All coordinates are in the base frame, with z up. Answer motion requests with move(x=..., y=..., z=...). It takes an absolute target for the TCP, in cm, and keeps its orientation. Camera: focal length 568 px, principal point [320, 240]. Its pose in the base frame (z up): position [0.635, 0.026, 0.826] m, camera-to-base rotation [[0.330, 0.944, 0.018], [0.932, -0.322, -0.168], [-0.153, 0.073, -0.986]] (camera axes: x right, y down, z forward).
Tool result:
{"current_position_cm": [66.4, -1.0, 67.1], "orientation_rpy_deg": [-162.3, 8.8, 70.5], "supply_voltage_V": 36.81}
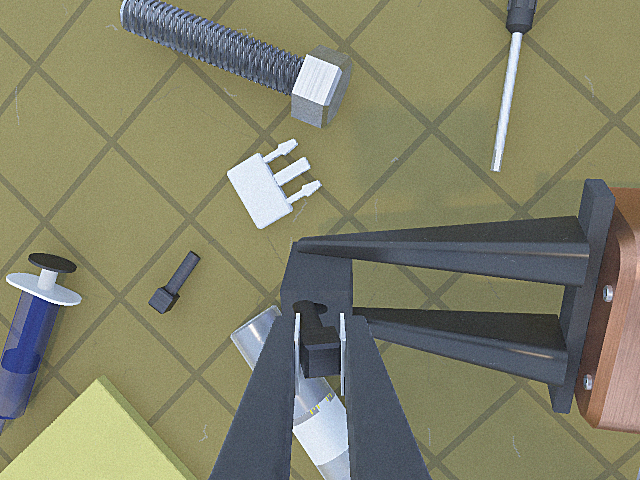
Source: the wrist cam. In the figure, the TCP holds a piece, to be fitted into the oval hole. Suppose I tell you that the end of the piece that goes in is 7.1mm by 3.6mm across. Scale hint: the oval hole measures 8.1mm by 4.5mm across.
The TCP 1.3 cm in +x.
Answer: move(x=67.7, y=-1.0, z=67.1)
